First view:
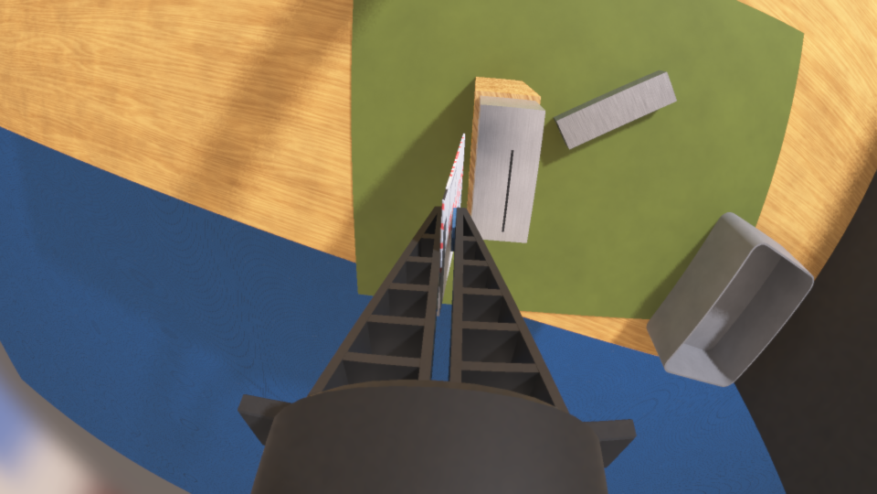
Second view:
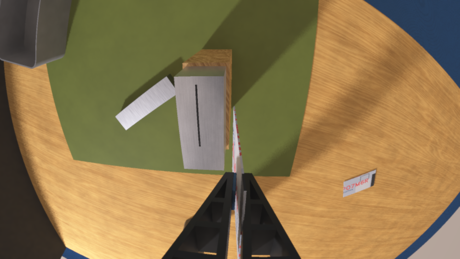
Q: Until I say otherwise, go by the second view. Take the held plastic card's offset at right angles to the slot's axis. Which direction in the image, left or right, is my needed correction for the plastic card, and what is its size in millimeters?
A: Left, 30.4 mm
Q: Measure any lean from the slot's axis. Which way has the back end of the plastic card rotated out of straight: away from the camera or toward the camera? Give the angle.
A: Toward the camera, 3°
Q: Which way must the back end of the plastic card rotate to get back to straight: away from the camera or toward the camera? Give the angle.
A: Away from the camera, 3°
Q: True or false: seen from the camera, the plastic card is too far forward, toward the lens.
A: False
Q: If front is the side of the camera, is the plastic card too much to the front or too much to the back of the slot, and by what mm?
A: Too much to the back, 5.8 mm.
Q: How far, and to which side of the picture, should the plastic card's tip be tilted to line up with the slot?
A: 2° to the right
